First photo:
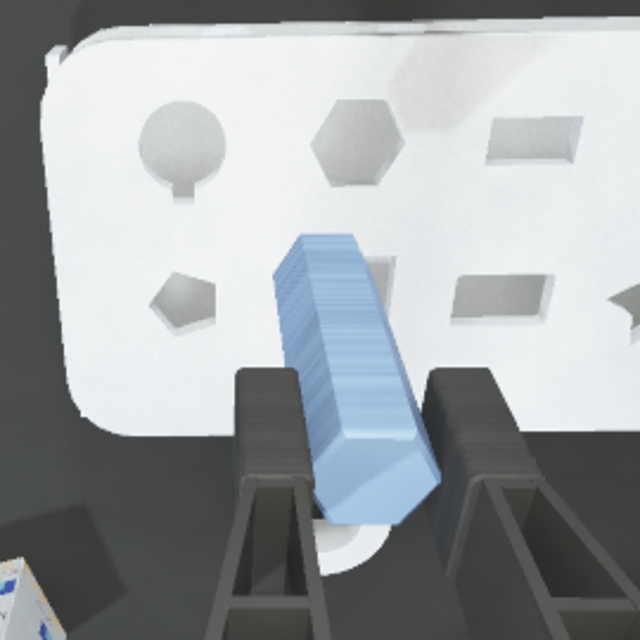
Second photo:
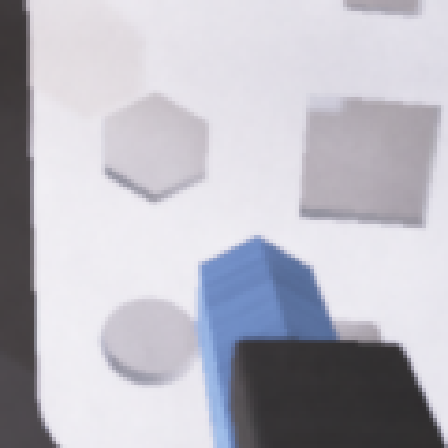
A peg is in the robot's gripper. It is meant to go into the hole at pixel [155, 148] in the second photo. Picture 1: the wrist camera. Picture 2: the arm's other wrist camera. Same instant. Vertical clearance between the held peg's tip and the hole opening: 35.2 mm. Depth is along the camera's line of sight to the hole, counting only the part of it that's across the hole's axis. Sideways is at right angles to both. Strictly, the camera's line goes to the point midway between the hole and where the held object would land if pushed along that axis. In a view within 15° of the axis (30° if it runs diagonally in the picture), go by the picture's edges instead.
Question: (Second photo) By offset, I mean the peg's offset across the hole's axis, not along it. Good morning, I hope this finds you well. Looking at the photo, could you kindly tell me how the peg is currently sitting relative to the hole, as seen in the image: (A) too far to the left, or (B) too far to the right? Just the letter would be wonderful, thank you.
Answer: B

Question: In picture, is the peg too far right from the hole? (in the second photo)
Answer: Yes

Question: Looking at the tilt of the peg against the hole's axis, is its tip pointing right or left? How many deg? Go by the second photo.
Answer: Left, 5°

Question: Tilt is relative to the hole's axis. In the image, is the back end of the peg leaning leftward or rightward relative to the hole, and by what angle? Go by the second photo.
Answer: Rightward, 5°

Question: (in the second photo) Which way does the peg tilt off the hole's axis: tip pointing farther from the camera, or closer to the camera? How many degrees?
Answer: Closer, 1°

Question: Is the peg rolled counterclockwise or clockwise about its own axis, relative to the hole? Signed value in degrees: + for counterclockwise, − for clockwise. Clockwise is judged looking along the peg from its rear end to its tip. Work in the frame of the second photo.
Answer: 0

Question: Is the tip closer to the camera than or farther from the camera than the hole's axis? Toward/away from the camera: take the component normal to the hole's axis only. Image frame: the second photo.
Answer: Farther

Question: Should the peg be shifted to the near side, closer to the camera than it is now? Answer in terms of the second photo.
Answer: Yes

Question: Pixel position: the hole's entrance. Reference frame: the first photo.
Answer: (357, 144)

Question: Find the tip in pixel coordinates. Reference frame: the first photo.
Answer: (322, 272)

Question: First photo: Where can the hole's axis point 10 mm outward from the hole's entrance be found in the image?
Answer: (365, 154)

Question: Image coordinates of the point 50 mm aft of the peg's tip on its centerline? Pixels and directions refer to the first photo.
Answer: (355, 411)

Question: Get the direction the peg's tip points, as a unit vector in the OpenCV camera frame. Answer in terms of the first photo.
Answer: [0.02, -0.62, 0.78]

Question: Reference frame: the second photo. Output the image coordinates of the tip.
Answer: (252, 291)

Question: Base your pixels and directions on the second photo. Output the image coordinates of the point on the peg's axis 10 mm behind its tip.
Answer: (260, 321)

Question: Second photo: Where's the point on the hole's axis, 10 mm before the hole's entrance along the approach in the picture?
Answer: (152, 166)

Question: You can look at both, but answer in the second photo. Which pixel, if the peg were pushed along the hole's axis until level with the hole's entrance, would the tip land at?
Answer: (248, 212)

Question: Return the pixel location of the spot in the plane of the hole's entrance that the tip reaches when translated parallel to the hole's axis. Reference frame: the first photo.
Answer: (303, 220)
